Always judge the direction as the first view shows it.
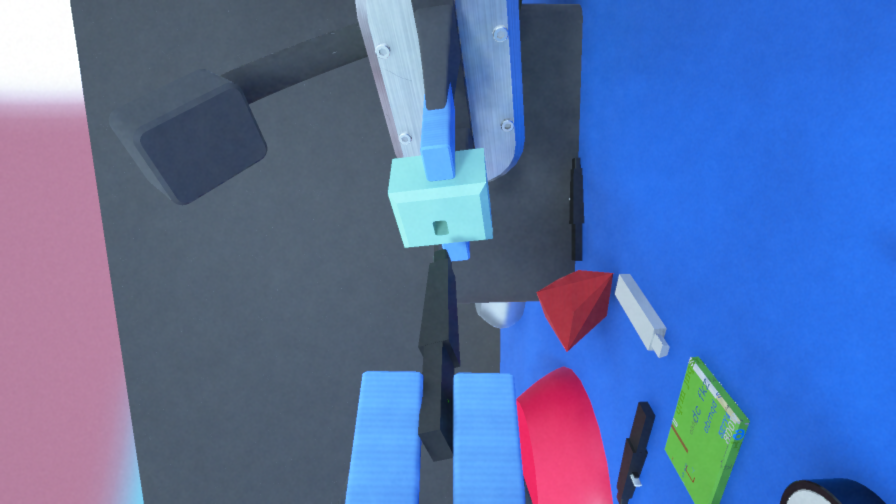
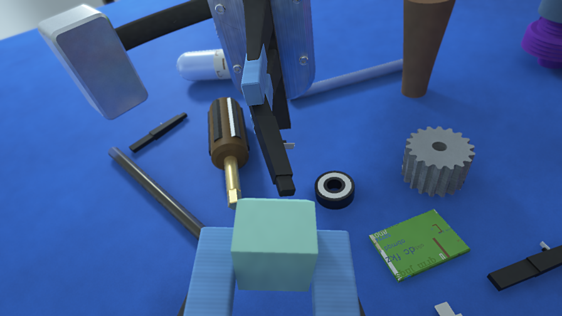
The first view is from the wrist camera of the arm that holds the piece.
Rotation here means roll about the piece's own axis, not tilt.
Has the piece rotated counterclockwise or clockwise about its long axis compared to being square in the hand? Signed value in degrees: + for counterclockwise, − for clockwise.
20.2
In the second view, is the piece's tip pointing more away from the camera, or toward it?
toward
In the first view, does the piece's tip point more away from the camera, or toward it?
away
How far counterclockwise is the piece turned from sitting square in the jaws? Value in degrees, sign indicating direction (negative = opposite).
20.2
